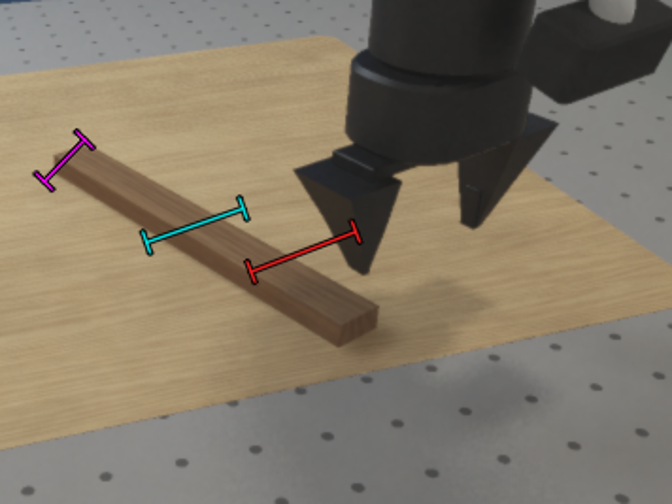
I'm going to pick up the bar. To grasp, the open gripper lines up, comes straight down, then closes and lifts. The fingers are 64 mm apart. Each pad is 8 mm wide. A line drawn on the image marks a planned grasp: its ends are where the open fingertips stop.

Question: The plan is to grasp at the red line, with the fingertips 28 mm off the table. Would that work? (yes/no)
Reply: no
